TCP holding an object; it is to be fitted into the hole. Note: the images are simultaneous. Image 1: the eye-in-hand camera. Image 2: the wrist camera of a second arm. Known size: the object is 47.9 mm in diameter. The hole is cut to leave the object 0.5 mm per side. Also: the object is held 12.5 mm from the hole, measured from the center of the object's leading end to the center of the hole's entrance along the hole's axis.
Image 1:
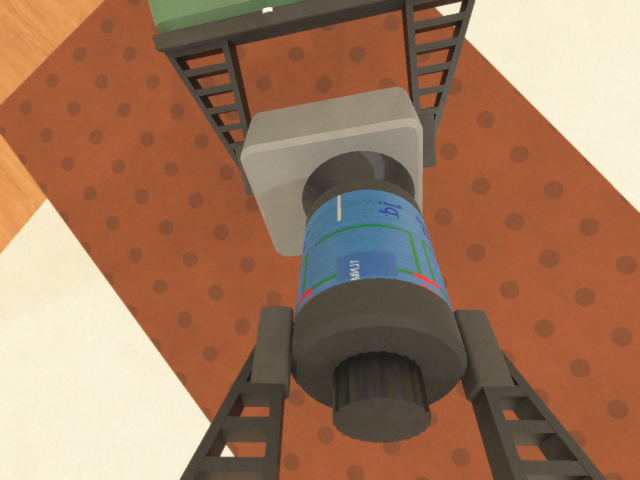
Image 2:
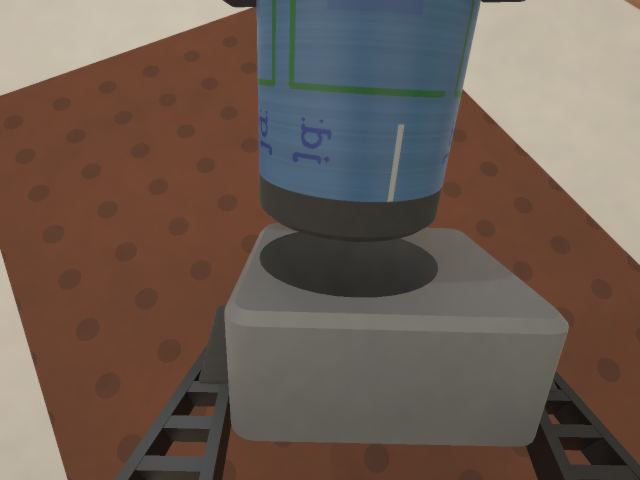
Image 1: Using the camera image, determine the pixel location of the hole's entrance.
(357, 200)

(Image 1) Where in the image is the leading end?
(363, 226)

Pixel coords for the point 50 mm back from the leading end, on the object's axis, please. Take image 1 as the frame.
(372, 323)

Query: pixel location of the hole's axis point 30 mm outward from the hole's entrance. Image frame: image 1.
(363, 249)

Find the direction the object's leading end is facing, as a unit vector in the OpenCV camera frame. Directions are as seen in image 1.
[0.04, -0.63, 0.78]

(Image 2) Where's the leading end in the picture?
(346, 208)

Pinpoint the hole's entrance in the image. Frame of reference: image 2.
(347, 255)

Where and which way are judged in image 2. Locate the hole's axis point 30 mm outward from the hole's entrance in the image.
(354, 145)

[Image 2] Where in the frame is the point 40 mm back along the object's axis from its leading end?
(361, 46)

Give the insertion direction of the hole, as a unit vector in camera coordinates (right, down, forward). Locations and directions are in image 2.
[-0.03, 0.94, 0.33]

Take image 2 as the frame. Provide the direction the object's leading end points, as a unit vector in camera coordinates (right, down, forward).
[-0.05, 0.90, 0.42]

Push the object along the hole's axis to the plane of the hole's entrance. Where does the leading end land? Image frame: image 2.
(343, 249)

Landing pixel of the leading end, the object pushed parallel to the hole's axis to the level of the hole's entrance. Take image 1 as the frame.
(360, 207)

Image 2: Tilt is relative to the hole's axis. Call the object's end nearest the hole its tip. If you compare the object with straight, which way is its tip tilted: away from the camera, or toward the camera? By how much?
Away from the camera, 5 degrees

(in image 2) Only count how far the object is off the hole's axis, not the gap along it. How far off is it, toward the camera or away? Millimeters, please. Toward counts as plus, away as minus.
-4 mm

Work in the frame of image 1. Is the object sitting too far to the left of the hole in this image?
No

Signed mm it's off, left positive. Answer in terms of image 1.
-1 mm
